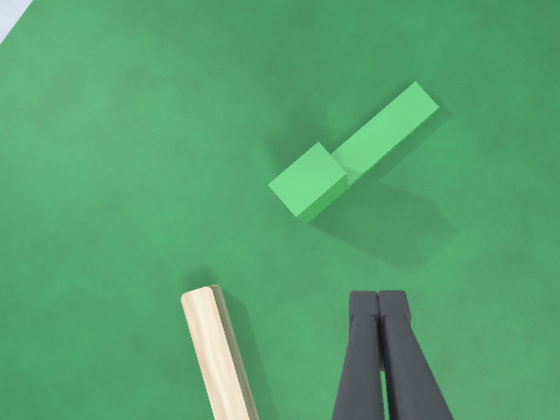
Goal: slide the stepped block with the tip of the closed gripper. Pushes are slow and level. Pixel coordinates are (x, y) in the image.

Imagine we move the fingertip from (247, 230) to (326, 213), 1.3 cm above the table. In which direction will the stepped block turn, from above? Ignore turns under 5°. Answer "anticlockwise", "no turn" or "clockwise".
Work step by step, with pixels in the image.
In the image, it goes mostly right.
The center of mass is at (331, 172).
The push's line passes below the center of mass.
Pushing right, below the center of mass, turns it counterclockwise.
Answer: anticlockwise
